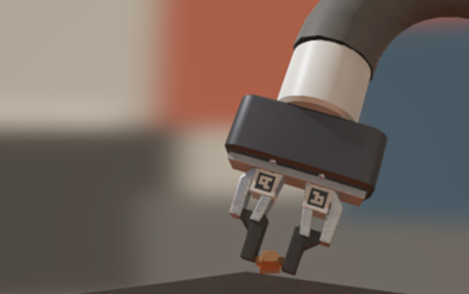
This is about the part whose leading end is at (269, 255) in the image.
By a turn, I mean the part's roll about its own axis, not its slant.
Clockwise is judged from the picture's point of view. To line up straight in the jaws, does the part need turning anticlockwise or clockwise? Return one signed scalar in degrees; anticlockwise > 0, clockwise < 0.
-17.9

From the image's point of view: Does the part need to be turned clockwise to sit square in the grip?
yes

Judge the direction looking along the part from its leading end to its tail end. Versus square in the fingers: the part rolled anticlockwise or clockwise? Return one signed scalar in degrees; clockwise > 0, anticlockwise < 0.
-17.9
